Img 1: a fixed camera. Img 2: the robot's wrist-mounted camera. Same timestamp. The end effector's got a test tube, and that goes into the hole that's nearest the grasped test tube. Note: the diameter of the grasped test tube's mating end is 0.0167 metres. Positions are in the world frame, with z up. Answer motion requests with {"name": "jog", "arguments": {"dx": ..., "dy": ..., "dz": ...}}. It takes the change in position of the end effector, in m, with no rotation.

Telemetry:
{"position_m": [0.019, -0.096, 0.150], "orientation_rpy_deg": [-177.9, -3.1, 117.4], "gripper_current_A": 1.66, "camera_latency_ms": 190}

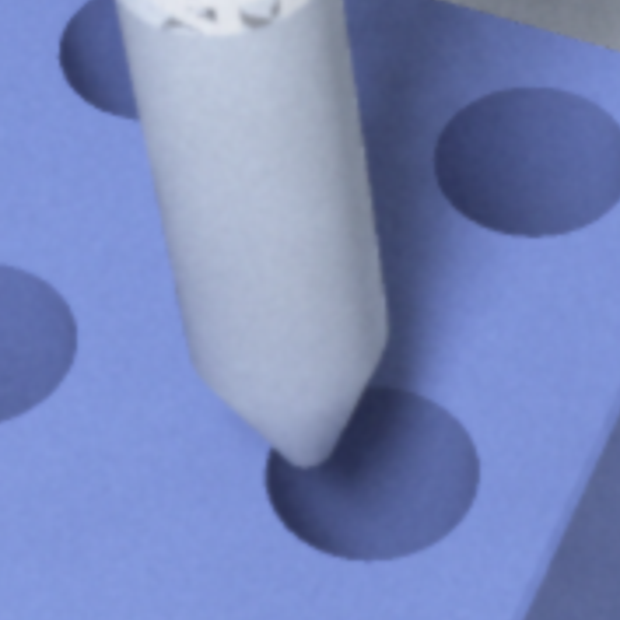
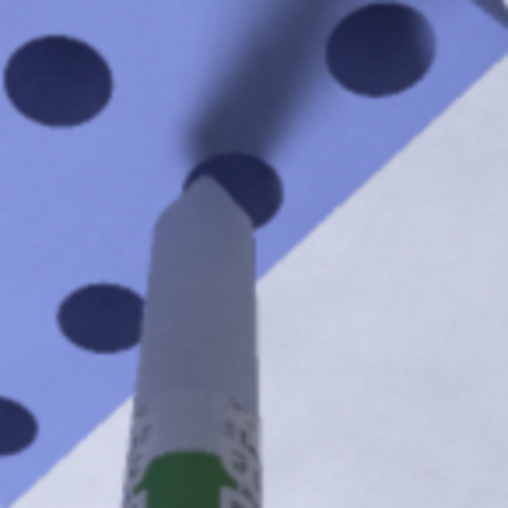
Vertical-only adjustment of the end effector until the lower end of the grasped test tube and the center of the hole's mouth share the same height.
{"name": "jog", "arguments": {"dx": 0.000, "dy": 0.000, "dz": -0.001}}
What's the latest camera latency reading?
190 ms
